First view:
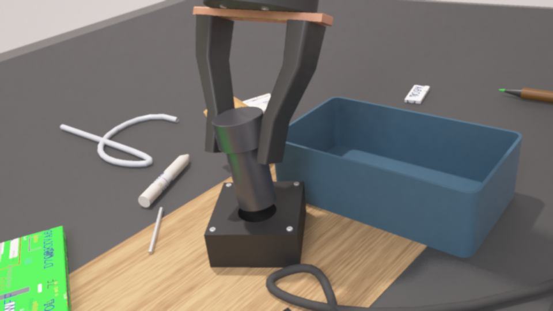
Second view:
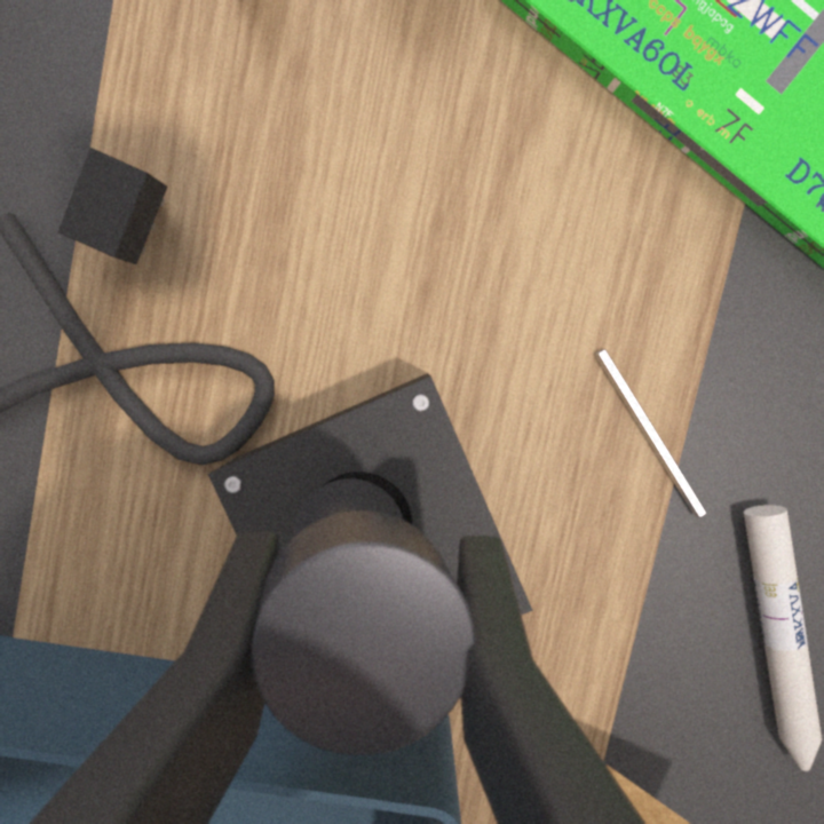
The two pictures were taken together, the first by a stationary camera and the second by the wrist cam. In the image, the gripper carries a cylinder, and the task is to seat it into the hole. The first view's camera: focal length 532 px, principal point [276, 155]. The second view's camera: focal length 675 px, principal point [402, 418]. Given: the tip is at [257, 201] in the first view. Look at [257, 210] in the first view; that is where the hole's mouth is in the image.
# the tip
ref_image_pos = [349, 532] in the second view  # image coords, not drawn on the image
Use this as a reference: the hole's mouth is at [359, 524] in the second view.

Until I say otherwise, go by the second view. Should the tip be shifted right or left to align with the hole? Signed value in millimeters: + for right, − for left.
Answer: 1.8
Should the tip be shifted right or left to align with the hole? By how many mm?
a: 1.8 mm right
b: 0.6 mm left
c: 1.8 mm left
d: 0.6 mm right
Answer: a
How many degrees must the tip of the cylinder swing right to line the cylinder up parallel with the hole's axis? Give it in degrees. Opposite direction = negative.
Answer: 7
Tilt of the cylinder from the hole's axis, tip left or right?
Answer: Left
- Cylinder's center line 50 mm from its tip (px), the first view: [243, 140]
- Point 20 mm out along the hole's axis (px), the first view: [254, 188]
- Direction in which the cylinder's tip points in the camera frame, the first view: [0.19, 0.90, 0.40]
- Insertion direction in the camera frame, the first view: [0.09, 0.88, 0.47]
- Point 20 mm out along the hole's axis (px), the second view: [353, 544]
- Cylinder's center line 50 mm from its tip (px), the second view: [359, 606]
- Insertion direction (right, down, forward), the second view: [0.01, -0.10, 1.00]
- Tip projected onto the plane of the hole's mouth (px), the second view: [352, 523]
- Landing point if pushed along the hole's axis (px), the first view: [259, 211]
